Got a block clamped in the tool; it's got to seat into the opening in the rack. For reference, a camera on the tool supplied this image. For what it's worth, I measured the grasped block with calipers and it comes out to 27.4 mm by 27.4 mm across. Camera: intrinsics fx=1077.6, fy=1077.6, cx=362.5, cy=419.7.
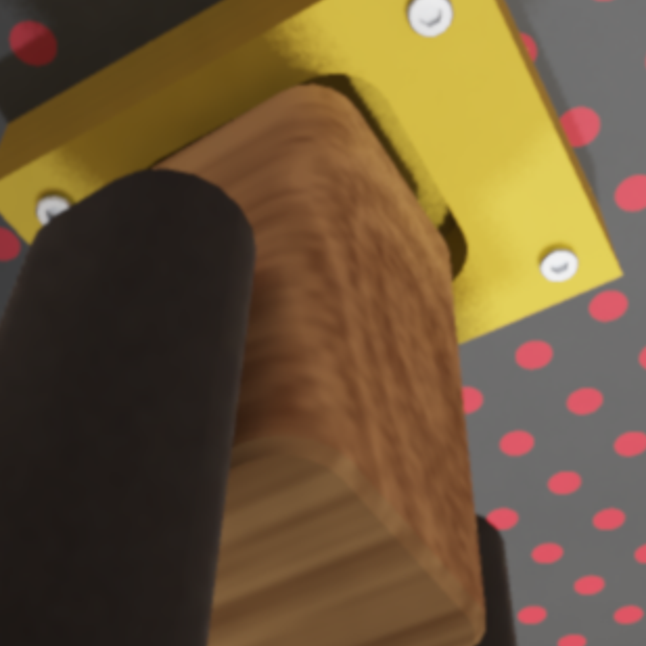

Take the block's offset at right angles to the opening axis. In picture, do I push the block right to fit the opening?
Yes
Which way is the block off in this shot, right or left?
It's off to the left.
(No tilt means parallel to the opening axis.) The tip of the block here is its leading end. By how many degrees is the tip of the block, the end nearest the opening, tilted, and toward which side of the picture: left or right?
2° to the right
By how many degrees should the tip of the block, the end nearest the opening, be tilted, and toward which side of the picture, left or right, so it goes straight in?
2° to the left
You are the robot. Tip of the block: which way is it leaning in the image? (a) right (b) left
a
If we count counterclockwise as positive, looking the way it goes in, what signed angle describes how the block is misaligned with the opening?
3°
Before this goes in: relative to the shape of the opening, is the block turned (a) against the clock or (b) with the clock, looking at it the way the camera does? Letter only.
a
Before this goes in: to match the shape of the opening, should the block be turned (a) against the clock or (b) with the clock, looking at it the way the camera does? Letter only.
b
